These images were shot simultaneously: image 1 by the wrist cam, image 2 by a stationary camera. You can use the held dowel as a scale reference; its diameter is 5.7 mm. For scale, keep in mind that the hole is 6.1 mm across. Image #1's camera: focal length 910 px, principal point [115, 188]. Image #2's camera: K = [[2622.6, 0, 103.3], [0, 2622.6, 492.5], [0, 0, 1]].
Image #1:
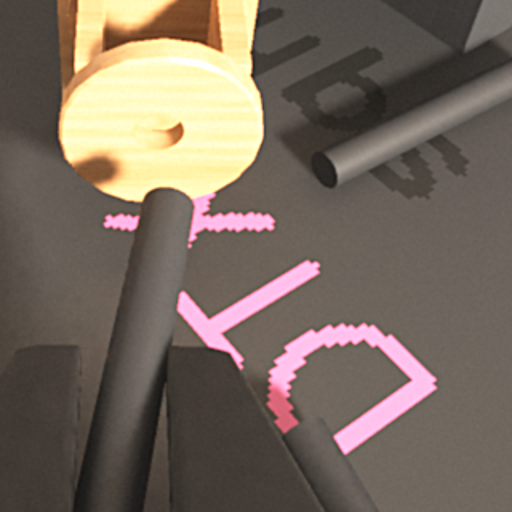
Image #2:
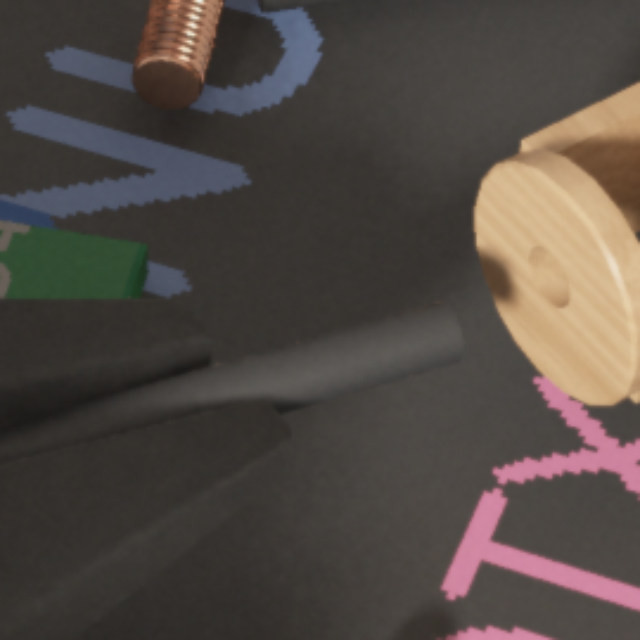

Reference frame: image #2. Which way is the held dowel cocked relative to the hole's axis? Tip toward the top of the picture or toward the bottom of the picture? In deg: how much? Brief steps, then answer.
Tip at [448, 331]
30 mm back along its center line: [134, 422]
If it were straight, that would be at [161, 477]
The difference has a component of 61.8 px toward the top of the picture
At about 11.67 px/mm, that's 61.8 / 11.67 = 5.3 mm
Its back end leans asin(5.3 / 30) = 10° that way, so its tip points toward the bottom of the picture
Final answer: down, 10 deg
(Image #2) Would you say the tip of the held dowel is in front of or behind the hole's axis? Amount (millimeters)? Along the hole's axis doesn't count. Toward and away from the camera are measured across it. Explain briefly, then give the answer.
Image #2: tip at [448, 331], hole at [549, 277]
Image #1: tip at [168, 205], hole at [158, 131]
Let g be the gap along the axis, d the offset away from image #2's camera, and s the offset downward in image #2
s ≈ 0.3 mm
In image #2 it looks 10.0 mm out along the axis: 0.89 g + 0.45 d = 10.0
In image #1 it looks 0.9 mm across the axis (right is positive): -0.6 d + 0.8 s = 0.9
Solving: g = 11.8 mm, d = -1.1 mm
Final answer: in front, 1.1 mm
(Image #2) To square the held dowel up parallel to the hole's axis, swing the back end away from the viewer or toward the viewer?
toward
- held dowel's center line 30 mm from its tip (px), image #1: [117, 459]
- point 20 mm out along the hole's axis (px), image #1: [161, 272]
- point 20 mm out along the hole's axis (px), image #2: [366, 370]
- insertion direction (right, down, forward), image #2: [0.86, -0.43, 0.28]
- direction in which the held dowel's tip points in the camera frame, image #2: [0.93, -0.27, 0.24]
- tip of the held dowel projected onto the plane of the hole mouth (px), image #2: [556, 277]
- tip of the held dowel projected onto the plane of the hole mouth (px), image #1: [165, 127]
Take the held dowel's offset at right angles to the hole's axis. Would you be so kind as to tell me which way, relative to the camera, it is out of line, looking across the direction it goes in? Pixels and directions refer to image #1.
Toward the camera
